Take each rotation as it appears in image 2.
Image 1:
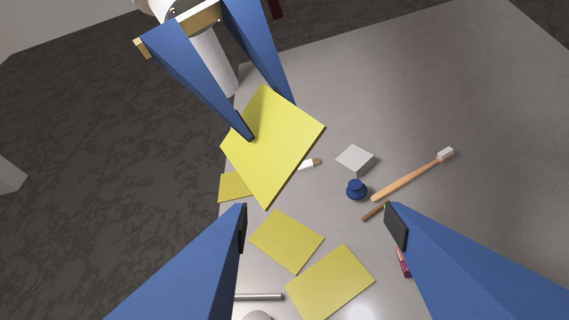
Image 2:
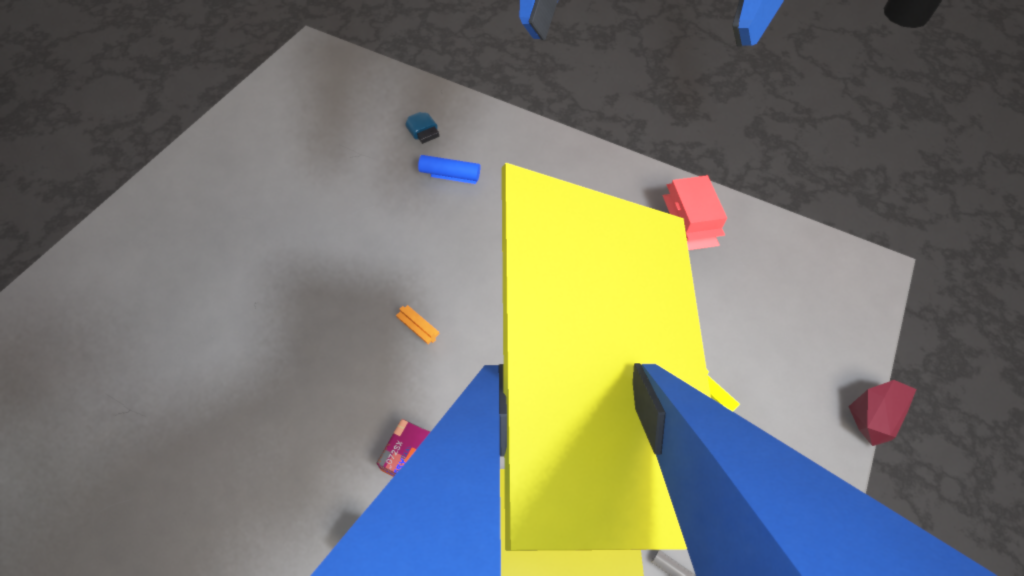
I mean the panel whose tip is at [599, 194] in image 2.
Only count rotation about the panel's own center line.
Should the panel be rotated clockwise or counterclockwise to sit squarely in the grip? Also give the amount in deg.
27 degrees counterclockwise
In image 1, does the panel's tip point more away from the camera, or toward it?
Toward
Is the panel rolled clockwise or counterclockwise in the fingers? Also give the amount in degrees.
27 degrees clockwise
